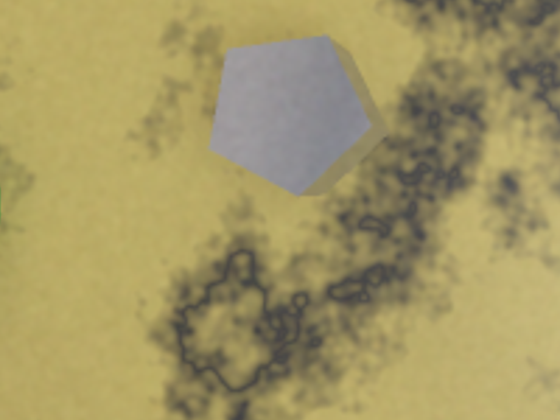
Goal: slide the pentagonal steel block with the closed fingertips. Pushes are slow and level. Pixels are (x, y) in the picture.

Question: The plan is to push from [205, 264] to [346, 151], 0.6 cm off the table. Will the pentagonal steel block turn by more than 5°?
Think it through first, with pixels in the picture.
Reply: In the picture, it goes mostly right.
The center of mass is at [301, 115]. Projected to the push's height, it's at [311, 118].
The push's line passes below the center of mass.
Pushing right, below the center of mass, turns it counterclockwise.
Answer: Yes.
